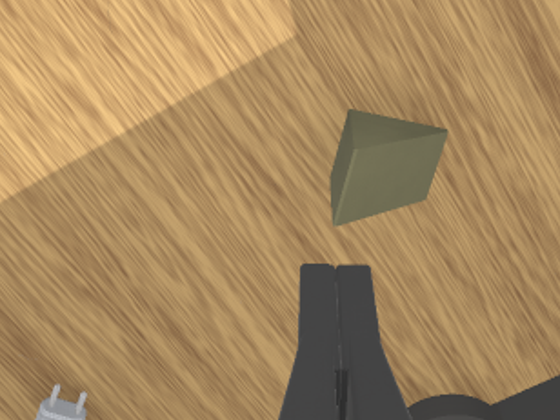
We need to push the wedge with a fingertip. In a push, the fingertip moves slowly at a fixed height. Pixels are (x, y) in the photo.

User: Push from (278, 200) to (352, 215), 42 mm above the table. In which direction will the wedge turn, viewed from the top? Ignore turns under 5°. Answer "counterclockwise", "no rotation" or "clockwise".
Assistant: counterclockwise
